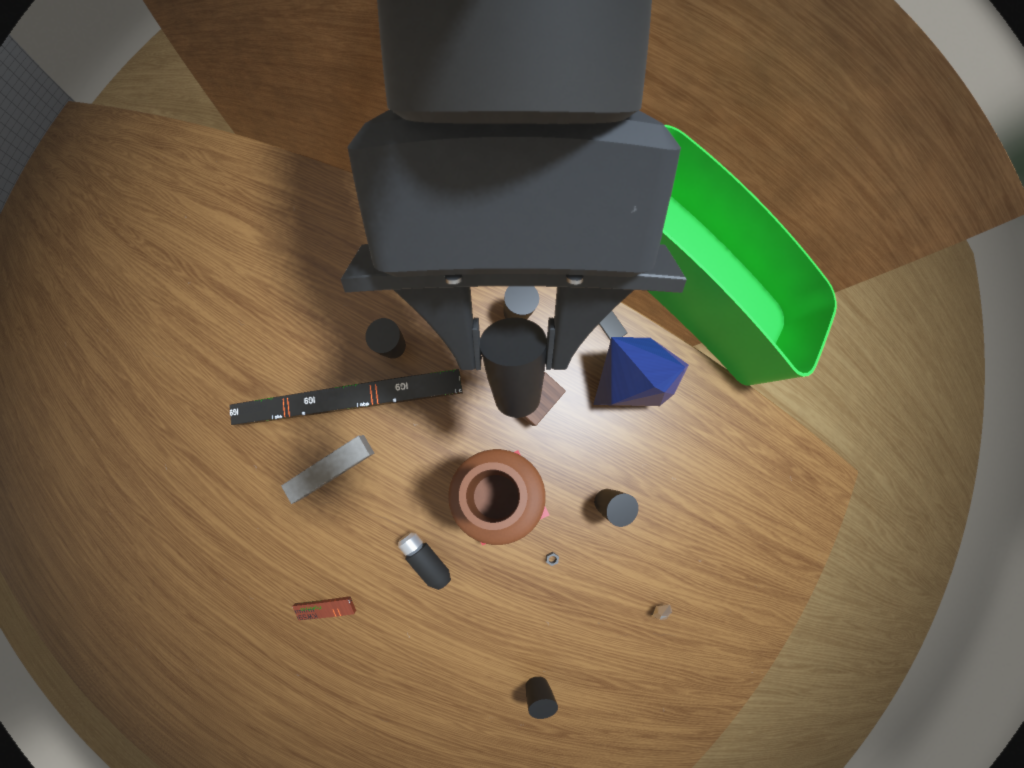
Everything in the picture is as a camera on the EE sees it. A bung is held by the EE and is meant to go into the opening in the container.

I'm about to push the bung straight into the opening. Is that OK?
No. Tilt the bung's tail end 3° to the right and 20° toward the bottom of the picture, pivoting on its tip. Move the bung 1.1 cm to the left and 4.3 cm toward the bottom of the picture. Then slide it straight in.
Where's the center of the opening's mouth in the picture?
(492, 496)
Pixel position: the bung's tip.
(517, 398)
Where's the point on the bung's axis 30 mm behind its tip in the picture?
(514, 354)
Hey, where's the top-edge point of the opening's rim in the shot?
(493, 469)
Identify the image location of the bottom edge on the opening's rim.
(492, 522)
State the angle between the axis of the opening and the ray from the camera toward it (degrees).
3°
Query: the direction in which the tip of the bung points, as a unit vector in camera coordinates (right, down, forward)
[0.06, 0.61, 0.79]
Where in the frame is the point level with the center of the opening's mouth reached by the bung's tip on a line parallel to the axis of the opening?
(517, 401)
